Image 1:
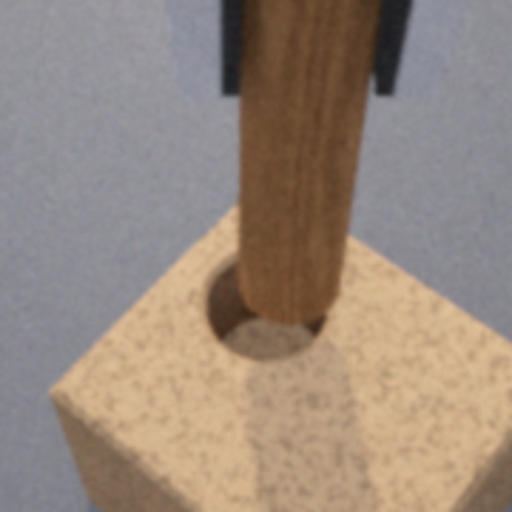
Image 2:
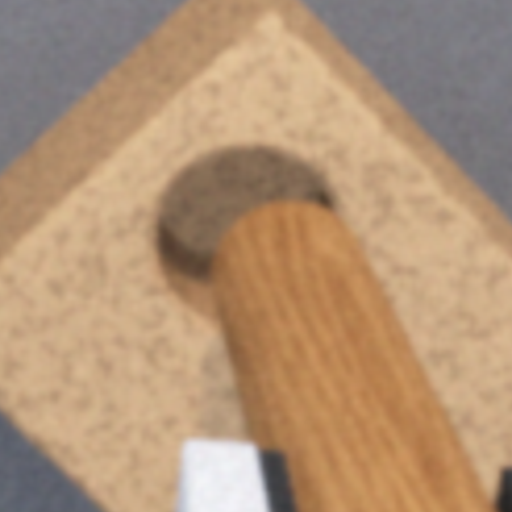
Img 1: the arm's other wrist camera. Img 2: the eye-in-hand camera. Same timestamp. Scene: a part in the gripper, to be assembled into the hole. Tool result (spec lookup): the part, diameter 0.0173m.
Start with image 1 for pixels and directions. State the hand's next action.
Tilt the part's rear end 3 degrees left, pivoting on its tip. Move the part 3.9 mm left. Then guide it straight in.
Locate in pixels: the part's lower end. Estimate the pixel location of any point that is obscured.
(288,282)
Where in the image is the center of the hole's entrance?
(266,302)
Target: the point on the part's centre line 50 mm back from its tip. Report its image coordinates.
(303,99)
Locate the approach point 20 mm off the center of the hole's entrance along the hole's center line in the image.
(263,240)
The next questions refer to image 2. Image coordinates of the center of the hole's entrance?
(248,242)
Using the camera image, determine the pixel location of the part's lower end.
(286,271)
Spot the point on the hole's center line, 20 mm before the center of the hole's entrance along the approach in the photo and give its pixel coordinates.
(259,302)
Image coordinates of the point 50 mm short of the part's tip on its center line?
(364,479)
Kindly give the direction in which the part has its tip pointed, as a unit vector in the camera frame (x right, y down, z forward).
[-0.05, -0.22, 0.98]
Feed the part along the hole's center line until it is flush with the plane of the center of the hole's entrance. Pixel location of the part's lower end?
(281,250)
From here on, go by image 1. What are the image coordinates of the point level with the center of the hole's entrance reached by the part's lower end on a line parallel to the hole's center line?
(289,304)
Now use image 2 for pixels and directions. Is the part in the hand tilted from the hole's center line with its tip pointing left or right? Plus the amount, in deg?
left, 3 degrees
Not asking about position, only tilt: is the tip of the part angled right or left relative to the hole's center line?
left
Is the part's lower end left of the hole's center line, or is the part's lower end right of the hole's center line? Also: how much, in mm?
right, 3.6 mm
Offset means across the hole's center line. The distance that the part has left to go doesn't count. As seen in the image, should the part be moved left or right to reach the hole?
Left
